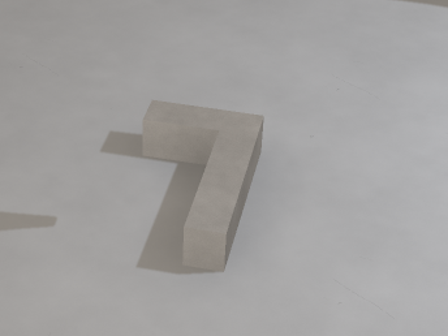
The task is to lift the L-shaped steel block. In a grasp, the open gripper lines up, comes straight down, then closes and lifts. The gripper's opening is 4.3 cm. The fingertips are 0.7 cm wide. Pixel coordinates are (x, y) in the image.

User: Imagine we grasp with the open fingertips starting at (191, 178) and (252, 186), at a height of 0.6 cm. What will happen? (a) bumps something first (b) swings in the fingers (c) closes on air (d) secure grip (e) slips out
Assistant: d
